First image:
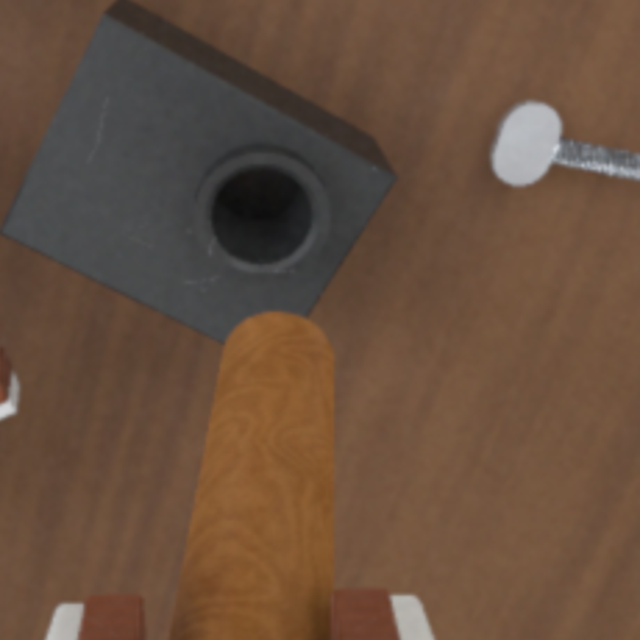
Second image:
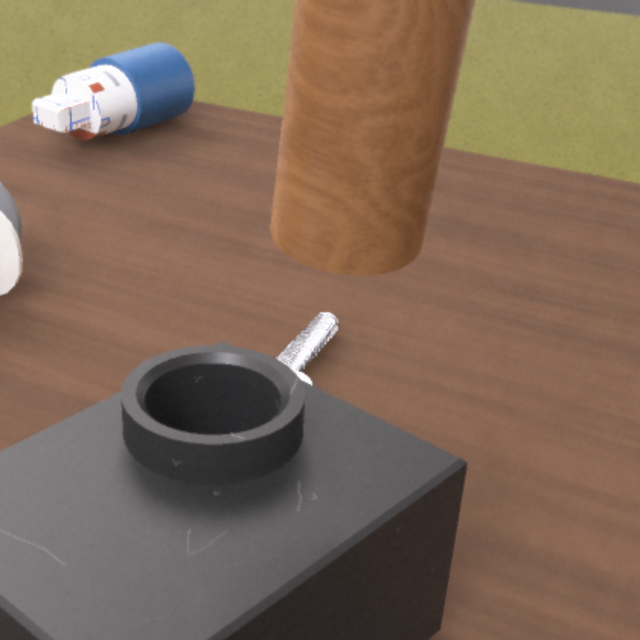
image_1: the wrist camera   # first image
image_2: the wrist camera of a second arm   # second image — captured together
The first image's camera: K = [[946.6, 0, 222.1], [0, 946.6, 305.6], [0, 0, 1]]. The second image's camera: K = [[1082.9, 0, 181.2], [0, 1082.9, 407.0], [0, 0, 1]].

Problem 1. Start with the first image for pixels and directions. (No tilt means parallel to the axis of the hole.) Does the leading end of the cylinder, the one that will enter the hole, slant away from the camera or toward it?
toward
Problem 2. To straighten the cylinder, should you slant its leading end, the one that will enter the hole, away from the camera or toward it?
away
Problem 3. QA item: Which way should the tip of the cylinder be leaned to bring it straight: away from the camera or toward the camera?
The tip should be leaned 4° away from the camera.
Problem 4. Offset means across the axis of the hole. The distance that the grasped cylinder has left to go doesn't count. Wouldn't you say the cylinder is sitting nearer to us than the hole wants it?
No
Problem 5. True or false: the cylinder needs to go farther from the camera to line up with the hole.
False
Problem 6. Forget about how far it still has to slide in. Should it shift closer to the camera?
Yes
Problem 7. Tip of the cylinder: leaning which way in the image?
Right
